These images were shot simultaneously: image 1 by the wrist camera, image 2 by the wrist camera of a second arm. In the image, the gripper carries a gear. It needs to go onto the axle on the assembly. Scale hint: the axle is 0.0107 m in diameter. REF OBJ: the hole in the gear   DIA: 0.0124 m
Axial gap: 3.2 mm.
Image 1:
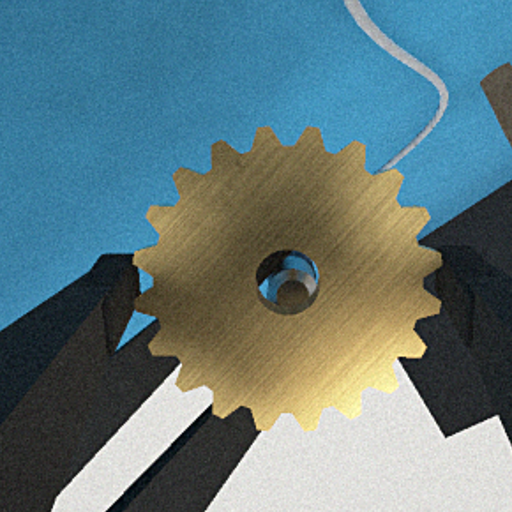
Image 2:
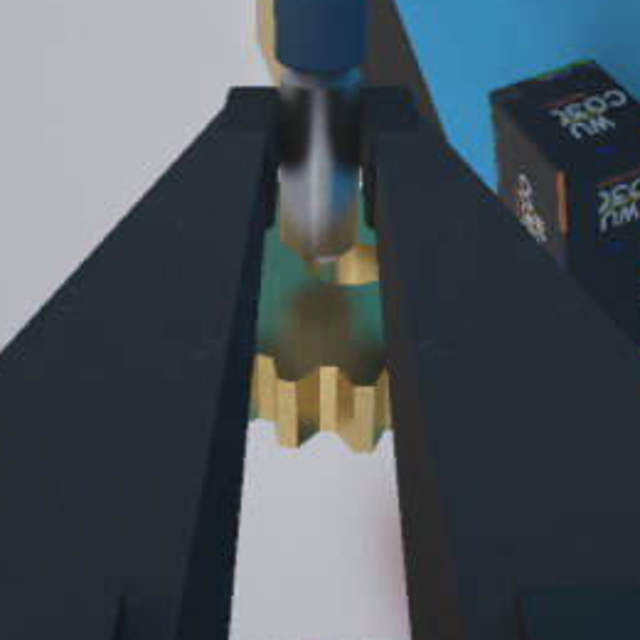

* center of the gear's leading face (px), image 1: (287, 275)
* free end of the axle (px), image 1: (292, 295)
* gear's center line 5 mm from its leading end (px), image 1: (287, 279)
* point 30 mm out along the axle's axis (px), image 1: (294, 325)
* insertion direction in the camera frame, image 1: [0.00, -0.12, 0.99]
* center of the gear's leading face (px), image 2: (347, 262)
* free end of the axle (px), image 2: (319, 250)
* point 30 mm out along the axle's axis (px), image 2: (319, 429)
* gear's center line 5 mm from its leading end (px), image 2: (347, 292)
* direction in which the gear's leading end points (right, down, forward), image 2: [0.00, -0.94, -0.35]
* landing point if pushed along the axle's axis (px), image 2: (348, 242)
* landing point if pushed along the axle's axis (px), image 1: (287, 273)

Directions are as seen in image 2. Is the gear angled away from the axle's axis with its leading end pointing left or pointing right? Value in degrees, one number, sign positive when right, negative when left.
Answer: 0

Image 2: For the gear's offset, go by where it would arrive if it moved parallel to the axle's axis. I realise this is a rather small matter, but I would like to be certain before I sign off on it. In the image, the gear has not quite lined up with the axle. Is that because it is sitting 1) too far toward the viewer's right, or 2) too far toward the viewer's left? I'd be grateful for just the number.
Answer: 1

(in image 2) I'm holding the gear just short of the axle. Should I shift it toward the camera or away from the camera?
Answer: I should shift it toward the camera.

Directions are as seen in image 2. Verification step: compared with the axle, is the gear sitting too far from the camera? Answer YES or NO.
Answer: YES

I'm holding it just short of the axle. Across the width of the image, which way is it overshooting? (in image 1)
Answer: To the left.

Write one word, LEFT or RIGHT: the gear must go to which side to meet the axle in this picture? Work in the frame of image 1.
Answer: RIGHT
